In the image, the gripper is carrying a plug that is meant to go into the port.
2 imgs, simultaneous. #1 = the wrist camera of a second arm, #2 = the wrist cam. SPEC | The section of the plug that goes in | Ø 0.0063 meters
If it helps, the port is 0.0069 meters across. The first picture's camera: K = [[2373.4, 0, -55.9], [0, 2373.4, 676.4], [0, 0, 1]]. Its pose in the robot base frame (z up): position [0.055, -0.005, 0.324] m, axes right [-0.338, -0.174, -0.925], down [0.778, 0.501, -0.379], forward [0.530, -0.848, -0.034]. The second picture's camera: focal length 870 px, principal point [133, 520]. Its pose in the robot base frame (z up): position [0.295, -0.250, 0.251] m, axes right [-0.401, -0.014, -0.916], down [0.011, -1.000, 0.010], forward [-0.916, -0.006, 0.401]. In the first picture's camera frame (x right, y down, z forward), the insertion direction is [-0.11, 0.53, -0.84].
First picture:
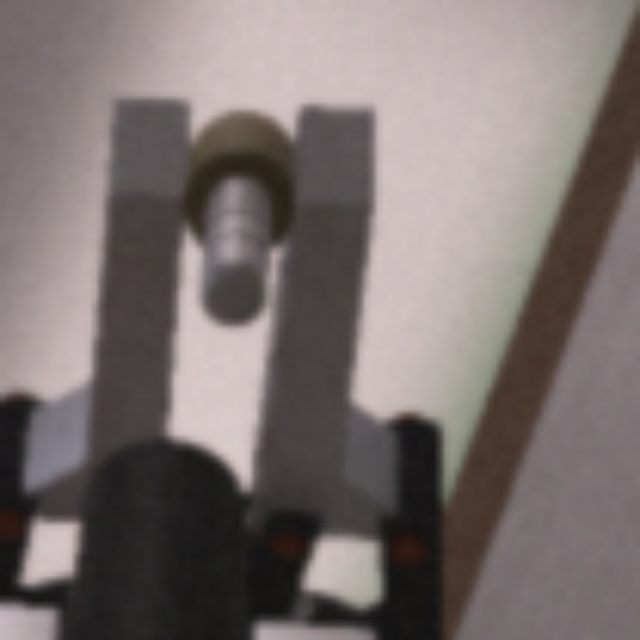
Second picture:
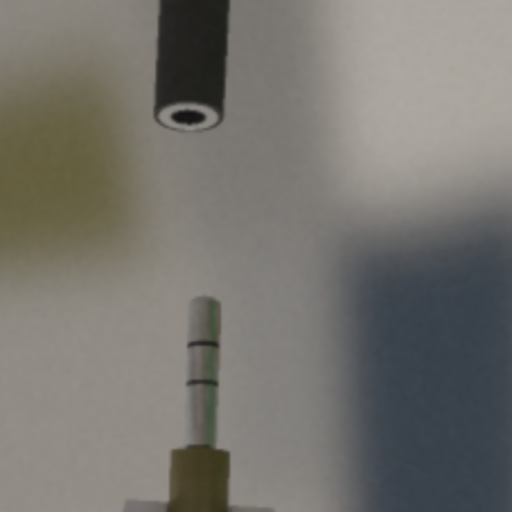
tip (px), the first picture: [233, 297]
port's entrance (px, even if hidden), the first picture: [164, 512]
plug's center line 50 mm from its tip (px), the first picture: [242, 155]
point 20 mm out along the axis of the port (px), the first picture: [171, 405]
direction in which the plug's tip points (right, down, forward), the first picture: [-0.13, 0.45, -0.88]
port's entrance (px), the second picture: [188, 117]
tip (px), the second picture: [205, 299]
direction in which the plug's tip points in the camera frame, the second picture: [0.04, -1.00, 0.05]
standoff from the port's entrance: 33.0 mm
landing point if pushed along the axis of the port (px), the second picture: [214, 128]
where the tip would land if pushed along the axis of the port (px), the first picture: [230, 461]

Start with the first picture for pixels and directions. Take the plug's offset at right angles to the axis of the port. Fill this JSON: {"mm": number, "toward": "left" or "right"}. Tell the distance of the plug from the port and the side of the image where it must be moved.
{"mm": 5.0, "toward": "left"}

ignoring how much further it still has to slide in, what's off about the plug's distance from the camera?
it's too close

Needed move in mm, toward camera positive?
-4.7 mm

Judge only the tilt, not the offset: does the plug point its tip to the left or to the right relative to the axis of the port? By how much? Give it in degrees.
left, 1°

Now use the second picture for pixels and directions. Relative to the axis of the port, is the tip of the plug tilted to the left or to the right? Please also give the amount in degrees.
left, 1°

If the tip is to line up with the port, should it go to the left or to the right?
left
